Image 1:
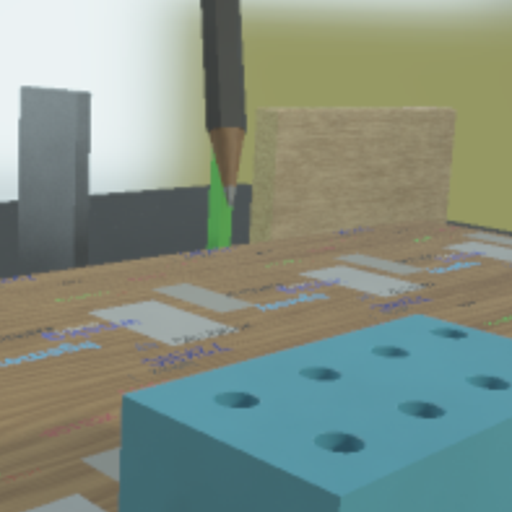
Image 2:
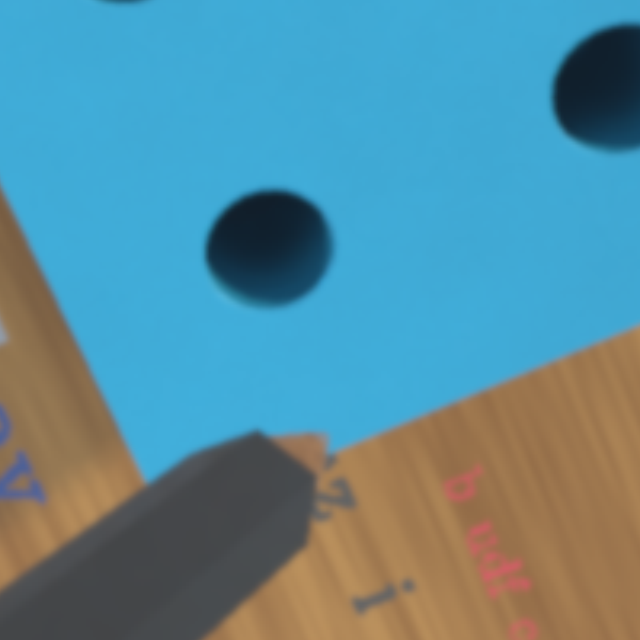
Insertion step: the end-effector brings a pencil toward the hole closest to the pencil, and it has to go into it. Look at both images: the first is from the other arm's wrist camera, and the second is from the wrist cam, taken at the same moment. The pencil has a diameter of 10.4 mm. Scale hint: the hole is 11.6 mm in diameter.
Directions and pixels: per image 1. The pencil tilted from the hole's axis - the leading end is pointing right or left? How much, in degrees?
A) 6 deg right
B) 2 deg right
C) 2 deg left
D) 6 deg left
A
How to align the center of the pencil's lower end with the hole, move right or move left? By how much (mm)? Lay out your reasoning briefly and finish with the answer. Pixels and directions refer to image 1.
Leading end at [230, 206], hole at [236, 399]
Gap along the axis ≈ 49.2 mm
Pushed straight in, it lands at [220, 400]
Its miss has a component of 16.1 px left
Scale that way ≈ 4.0 px/mm
Offset = 16.1 / 4.0 = 4.0 mm
=> 4.0 mm right
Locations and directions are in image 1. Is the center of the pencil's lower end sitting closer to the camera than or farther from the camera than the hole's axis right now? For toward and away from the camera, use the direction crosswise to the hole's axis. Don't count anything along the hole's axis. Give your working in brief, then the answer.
Image 1: leading end at [230, 206], hole at [236, 399]
Image 2: leading end at [323, 438], hole at [268, 250]
Let g be the gap along the axis, d the offset away from image 1's camera, and s the offset to the right in image 1
s ≈ -4.0 mm
In image 1 it looks 45.3 mm out along the axis: 0.94 g + 0.35 d = 45.3
In image 2 it looks 15.1 mm out along the axis: 0.22 g - 0.66 d - 0.71 s = 15.1
Solving: g = 49.0 mm, d = -2.2 mm
=> closer
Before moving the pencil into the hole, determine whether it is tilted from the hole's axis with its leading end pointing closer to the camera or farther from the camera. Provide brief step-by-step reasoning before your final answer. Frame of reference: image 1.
If it were straight, the pencil would be seen about 81° from end-on
It's seen about 102° from end-on
Its tail end leans 102 - 81 = 21° farther from the camera, so its leading end points closer to the camera
=> closer
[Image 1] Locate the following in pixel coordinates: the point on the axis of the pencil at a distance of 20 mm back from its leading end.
[226, 126]
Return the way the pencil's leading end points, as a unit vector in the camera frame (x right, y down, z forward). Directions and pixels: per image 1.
[0.04, 0.98, -0.19]
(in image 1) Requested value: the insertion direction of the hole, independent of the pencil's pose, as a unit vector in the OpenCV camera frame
[-0.04, 0.98, 0.17]
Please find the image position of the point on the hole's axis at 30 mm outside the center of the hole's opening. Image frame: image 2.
[297, 324]
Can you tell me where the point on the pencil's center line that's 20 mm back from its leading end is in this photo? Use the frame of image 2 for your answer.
[241, 504]
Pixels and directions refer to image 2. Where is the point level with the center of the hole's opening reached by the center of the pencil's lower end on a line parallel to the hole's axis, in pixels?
[270, 295]
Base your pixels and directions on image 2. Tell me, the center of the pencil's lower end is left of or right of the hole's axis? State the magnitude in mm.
0.7 mm right
